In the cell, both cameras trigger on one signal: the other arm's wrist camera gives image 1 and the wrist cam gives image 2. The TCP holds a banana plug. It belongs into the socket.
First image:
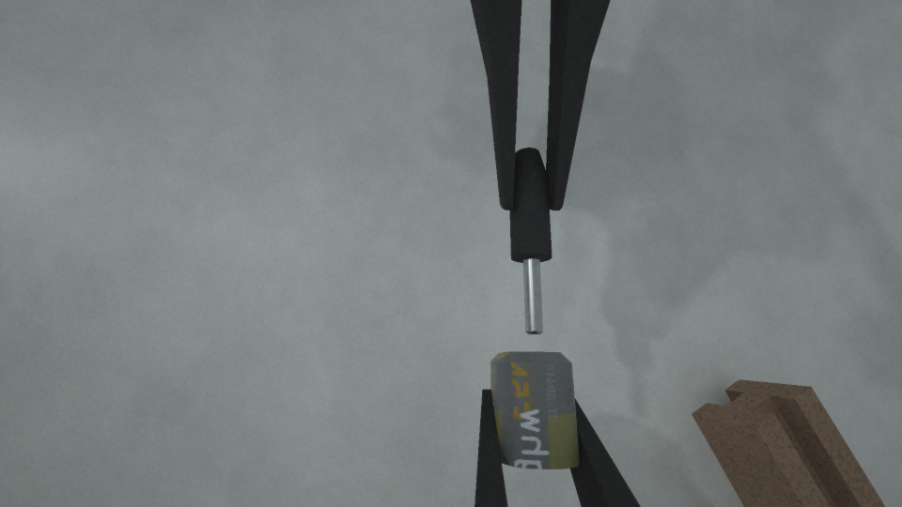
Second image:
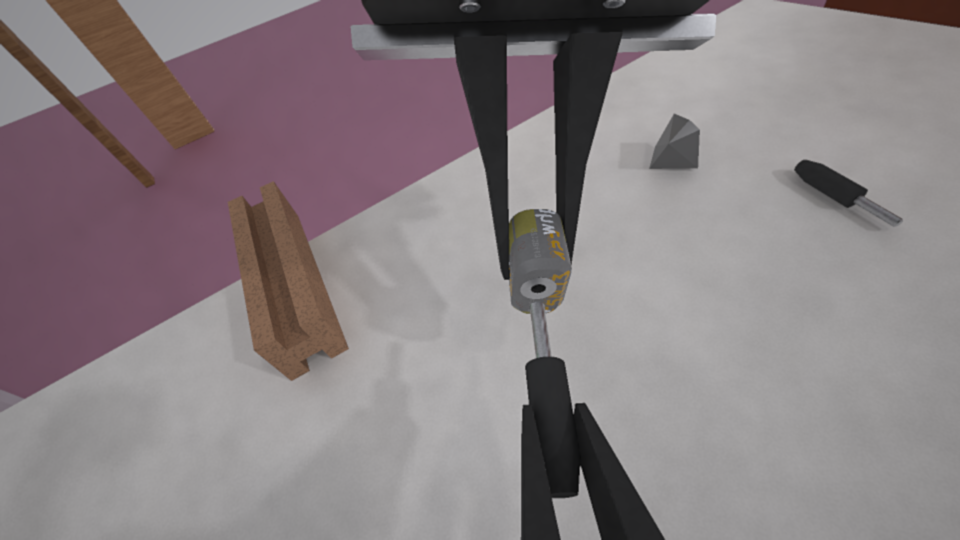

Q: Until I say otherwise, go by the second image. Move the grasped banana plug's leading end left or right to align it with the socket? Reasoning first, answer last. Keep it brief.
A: Tip at (536, 304), socket at (538, 288)
Gap along the axis ≈ 4.0 mm
Pushed straight in, it lands at (534, 292)
Its miss has a component of 4.0 px left
Scale that way ≈ 3.65 px/mm
Offset = 4.0 / 3.65 = 1.1 mm
Final answer: Right

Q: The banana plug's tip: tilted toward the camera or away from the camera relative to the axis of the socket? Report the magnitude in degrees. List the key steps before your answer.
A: If it were straight, the banana plug would be seen about 57° from end-on
It's seen about 56° from end-on
Its back end leans 57 - 56 = 1° toward the camera, so its tip points away from the camera
Final answer: 1° away

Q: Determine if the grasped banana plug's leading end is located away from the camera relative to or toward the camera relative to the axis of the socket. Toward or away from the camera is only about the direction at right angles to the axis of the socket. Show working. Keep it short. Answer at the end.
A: The second image: tip at (536, 304), socket at (538, 288)
The first image: tip at (534, 334), socket at (533, 352)
Let g be the gap along the axis, d the offset away from the second image's camera, and s the offset to the right in the second image
s ≈ -1.1 mm
In the second image it looks 4.1 mm out along the axis: 0.82 g + 0.58 d = 4.1
In the first image it looks 4.0 mm out along the axis: 1.0 g - 0.02 d + 0.01 s = 4.0
Solving: g = 4.0 mm, d = 1.4 mm
Final answer: Away
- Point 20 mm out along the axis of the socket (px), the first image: (529, 264)
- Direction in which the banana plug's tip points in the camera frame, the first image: [-0.02, 0.96, -0.26]
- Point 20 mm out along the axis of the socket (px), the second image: (548, 354)
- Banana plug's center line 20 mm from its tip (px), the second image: (545, 373)
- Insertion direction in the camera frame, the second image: [-0.03, -0.78, 0.63]
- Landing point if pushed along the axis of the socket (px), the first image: (535, 352)

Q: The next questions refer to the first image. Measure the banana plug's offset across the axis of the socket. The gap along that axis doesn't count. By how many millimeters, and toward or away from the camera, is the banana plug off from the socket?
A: 1.8 mm away from the camera.

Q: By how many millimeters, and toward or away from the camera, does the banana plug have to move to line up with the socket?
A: 1.8 mm toward the camera.
